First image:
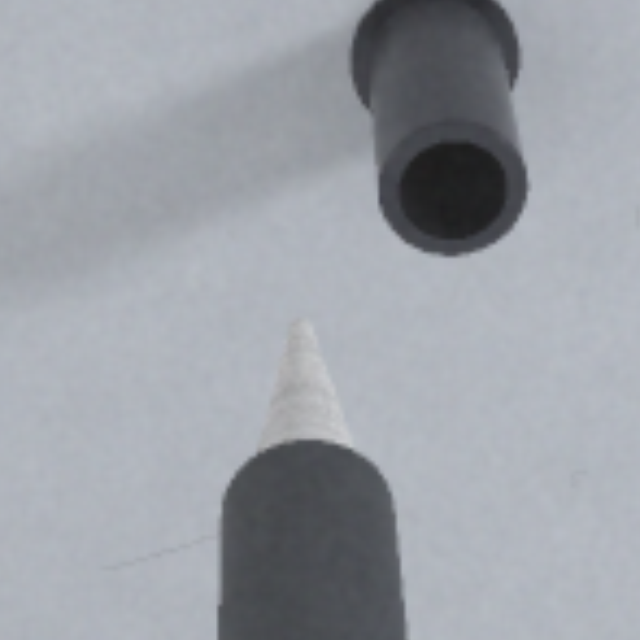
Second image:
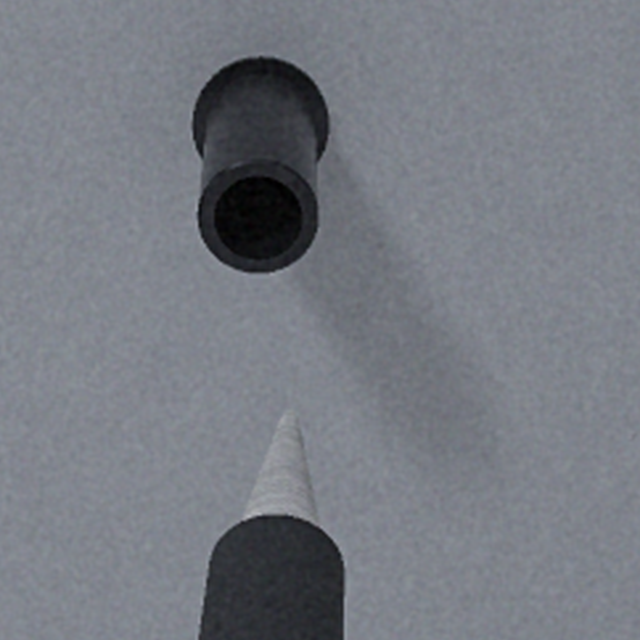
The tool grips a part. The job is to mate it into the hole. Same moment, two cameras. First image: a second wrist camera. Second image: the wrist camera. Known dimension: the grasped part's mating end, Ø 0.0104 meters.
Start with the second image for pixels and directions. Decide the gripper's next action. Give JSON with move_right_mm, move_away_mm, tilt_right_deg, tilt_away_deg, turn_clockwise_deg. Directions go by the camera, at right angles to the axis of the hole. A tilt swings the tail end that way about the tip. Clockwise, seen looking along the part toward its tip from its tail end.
{"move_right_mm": -4.0, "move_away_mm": -15.1, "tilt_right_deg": 3, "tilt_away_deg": 0, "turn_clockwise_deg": 0}
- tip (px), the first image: (300, 328)
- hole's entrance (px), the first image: (453, 190)
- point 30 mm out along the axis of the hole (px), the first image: (473, 337)
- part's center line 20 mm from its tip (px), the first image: (304, 434)
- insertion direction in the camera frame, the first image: [0.00, -0.54, 0.84]
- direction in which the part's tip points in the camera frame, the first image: [-0.02, -0.50, 0.86]
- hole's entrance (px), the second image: (258, 218)
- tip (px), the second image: (289, 419)
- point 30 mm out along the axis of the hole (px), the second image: (255, 323)
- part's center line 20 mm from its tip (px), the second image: (282, 506)
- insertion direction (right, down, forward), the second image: [0.02, -0.55, 0.83]
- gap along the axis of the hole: 24 mm
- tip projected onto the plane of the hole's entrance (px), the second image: (288, 329)
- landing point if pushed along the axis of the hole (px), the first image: (299, 212)
